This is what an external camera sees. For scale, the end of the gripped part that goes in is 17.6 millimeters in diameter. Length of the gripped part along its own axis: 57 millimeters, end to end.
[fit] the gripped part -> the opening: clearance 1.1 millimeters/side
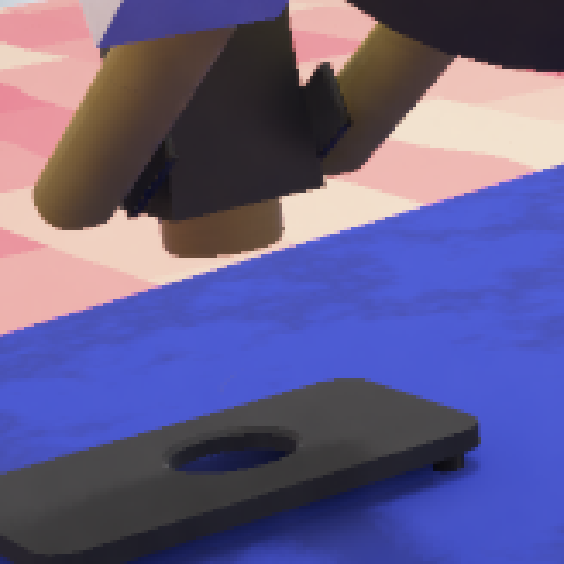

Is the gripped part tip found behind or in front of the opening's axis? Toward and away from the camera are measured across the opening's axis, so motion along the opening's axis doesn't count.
in front
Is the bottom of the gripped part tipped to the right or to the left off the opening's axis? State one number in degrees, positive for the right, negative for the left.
0.1
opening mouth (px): [232, 449]
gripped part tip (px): [224, 243]
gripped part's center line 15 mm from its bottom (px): [209, 140]
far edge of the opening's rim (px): [229, 430]
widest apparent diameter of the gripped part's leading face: 117 px
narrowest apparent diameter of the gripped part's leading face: 24 px
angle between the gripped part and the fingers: 60.1°
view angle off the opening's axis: 72.6°
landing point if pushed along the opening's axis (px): [256, 464]
